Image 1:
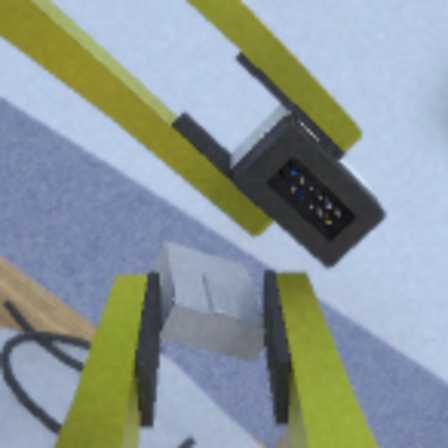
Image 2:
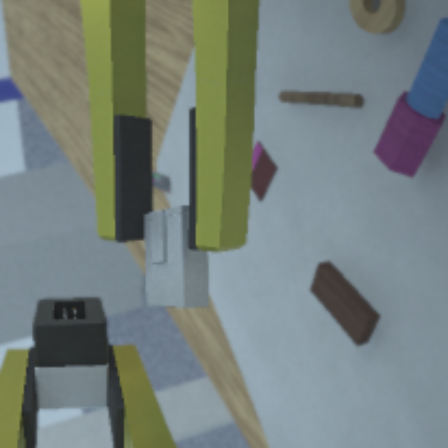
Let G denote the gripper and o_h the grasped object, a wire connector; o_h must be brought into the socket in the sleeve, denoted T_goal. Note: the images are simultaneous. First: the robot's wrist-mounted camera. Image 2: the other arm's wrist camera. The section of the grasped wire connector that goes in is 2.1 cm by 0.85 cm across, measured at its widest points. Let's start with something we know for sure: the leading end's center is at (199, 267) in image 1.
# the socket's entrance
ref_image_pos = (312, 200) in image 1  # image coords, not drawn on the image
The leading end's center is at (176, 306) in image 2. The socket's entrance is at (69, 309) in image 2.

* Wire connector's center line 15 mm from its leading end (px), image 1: (208, 303)
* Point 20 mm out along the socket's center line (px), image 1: (325, 232)
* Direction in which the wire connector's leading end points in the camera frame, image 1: [-0.19, -0.58, 0.79]
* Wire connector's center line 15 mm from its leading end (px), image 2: (175, 251)
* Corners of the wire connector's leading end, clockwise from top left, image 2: (145, 305), (170, 304), (210, 307), (182, 308)
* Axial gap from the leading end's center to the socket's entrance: 2.1 mm
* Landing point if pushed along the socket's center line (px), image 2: (176, 313)
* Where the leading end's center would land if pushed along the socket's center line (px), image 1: (199, 263)
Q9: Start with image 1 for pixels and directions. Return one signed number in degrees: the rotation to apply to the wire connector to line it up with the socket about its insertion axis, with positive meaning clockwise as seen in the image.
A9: 19
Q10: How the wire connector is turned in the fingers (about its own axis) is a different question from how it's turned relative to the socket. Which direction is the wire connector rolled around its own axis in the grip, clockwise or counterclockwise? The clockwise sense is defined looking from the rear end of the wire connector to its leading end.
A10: Clockwise
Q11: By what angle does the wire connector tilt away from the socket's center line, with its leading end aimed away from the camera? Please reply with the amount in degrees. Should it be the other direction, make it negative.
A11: -9
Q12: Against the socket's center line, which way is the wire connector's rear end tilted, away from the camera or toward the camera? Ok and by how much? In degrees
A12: Away, 9 degrees
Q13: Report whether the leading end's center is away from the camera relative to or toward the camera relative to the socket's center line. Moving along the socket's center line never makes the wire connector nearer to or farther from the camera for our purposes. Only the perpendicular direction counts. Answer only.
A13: Away
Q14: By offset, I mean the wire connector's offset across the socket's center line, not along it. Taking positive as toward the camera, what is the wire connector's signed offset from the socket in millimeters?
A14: -11.3 mm
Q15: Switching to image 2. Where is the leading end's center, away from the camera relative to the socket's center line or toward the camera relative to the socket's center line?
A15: Toward
